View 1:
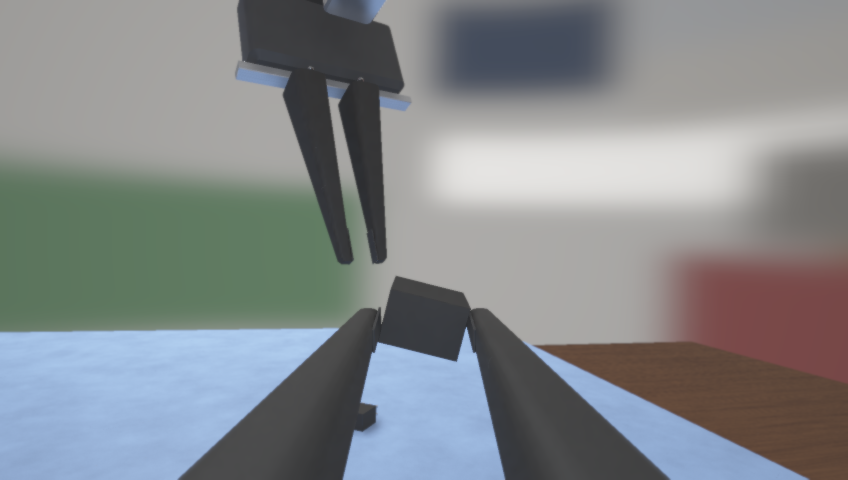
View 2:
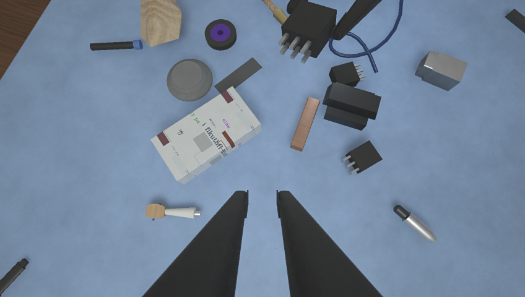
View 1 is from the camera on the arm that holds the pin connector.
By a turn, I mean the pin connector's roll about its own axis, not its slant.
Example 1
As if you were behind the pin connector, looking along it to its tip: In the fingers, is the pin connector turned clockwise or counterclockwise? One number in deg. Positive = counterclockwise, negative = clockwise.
-14
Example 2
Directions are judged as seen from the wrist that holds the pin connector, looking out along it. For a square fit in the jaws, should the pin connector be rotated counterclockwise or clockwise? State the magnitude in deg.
14 degrees counterclockwise
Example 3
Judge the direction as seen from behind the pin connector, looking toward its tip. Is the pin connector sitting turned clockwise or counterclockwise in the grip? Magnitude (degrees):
14 degrees clockwise
